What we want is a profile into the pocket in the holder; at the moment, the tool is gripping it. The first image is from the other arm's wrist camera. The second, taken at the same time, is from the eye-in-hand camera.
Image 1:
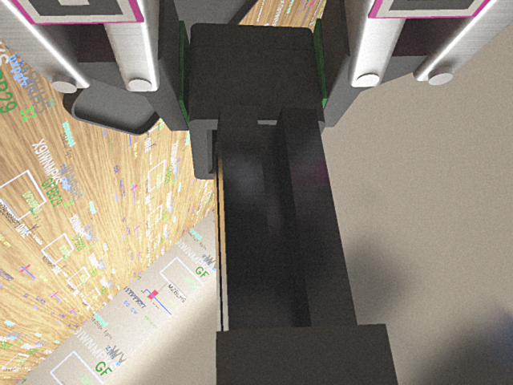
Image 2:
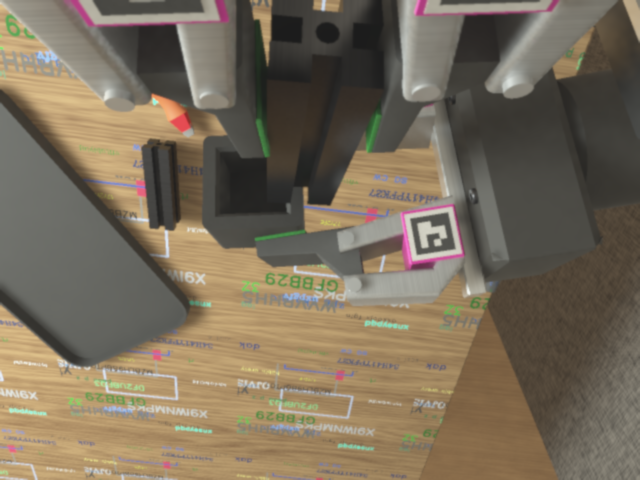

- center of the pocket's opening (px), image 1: (252, 154)
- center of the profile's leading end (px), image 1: (260, 136)
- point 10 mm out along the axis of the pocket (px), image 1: (254, 188)
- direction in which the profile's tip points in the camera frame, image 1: [-0.08, -0.88, 0.47]
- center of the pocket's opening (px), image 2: (252, 180)
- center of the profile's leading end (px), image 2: (299, 173)
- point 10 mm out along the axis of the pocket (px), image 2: (248, 168)
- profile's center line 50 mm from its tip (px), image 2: (316, 92)
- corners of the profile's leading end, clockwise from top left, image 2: (269, 142), (331, 146), (330, 205), (266, 202)
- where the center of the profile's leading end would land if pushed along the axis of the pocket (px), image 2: (300, 178)
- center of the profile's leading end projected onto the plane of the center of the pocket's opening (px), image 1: (259, 121)

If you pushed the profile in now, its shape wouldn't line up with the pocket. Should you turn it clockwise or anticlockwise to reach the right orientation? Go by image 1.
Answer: Turn it anticlockwise.

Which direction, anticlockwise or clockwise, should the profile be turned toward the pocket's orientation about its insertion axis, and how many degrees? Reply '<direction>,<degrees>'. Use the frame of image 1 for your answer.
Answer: anticlockwise,4

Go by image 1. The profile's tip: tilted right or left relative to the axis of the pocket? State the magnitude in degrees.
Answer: left, 2°

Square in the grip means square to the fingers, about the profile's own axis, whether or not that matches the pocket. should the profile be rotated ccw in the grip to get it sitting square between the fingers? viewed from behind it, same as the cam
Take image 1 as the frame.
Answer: yes

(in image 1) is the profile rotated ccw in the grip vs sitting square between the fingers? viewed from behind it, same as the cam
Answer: no

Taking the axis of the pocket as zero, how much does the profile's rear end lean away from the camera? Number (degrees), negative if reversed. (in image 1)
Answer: -6

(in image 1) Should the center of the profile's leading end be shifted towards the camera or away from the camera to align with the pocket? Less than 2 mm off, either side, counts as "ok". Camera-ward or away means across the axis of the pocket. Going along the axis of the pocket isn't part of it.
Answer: away

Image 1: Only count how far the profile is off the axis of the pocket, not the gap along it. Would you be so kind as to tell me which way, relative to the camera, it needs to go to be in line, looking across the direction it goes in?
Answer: Away from the camera

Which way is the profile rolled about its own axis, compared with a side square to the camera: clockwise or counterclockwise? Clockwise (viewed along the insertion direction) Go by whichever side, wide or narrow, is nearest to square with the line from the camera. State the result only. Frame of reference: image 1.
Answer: clockwise

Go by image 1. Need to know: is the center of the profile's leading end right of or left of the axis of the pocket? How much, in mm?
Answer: right, 2 mm

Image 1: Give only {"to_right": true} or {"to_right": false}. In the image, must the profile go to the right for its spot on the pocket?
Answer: {"to_right": false}
